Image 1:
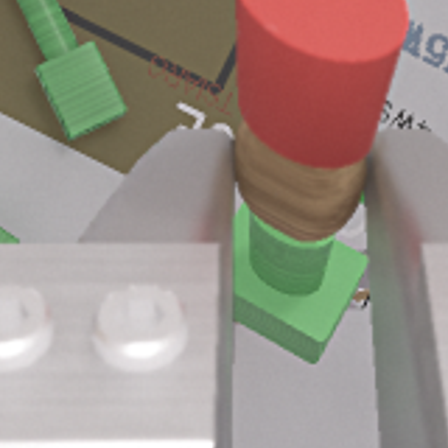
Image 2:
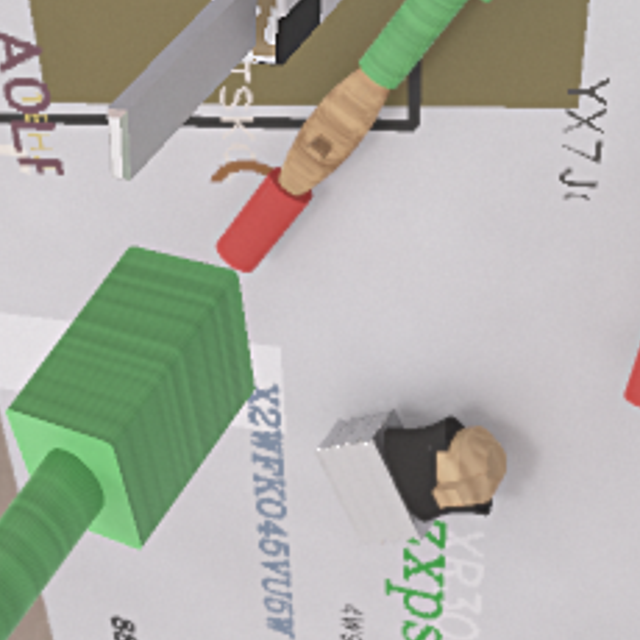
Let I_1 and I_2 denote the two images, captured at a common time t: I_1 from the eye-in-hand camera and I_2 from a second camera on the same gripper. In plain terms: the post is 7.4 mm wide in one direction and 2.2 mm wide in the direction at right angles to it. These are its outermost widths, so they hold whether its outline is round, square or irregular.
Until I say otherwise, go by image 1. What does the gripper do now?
Tilt the held piece's tail end 9 deg right and 11 deg down in the image, pivoting on its leading end. Shift the held piece 17 mm right and 4 mm up in the image. Then slide it straight on.

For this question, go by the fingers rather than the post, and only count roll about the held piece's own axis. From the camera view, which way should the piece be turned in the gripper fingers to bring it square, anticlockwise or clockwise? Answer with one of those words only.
anticlockwise
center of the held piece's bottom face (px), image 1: (281, 297)
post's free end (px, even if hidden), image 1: (386, 269)
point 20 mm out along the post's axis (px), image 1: (425, 268)
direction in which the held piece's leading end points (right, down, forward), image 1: [0.00, 0.34, 0.94]
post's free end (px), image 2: (116, 148)
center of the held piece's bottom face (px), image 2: (194, 318)
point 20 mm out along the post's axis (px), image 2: (8, 261)
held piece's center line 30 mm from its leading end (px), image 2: (25, 549)
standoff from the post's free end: 7 mm
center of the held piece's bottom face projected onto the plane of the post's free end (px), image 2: (228, 277)
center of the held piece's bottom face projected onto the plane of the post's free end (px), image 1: (272, 296)

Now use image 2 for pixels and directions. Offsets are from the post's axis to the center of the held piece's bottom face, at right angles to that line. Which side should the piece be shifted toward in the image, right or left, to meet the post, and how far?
Left, 17 mm

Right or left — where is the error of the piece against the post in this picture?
Right
